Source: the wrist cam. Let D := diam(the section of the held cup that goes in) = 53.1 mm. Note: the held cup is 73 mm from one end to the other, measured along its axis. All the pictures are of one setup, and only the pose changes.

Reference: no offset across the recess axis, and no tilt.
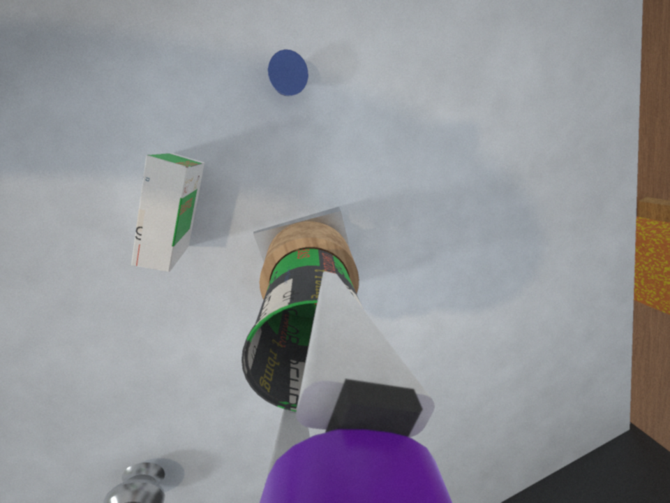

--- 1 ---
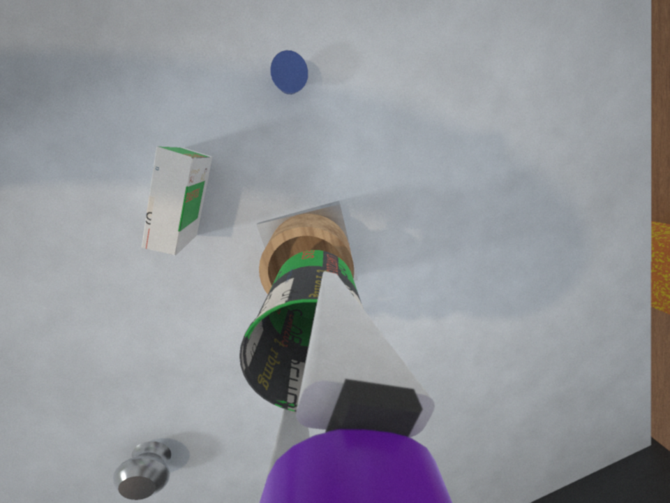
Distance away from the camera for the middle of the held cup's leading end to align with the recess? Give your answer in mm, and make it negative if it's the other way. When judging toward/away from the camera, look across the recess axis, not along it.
-4.1
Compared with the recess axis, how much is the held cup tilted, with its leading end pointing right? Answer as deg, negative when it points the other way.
0
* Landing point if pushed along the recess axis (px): (315, 278)
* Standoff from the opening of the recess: 11.7 mm

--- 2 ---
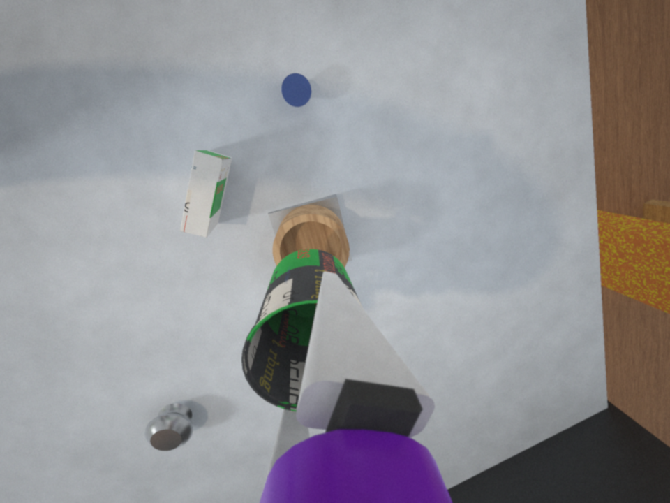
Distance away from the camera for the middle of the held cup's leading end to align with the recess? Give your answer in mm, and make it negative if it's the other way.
0.0
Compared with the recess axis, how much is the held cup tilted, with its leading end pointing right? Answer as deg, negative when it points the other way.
-2
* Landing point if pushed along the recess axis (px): (311, 251)
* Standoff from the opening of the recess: 63.7 mm

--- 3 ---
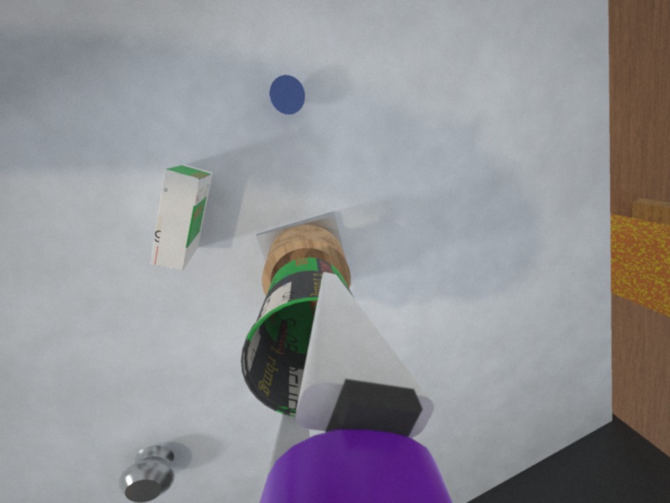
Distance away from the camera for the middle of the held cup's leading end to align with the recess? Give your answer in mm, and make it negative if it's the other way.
+2.7
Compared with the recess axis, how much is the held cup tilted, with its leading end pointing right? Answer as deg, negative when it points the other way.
-1
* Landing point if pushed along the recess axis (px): (307, 278)
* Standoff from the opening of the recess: 23.9 mm
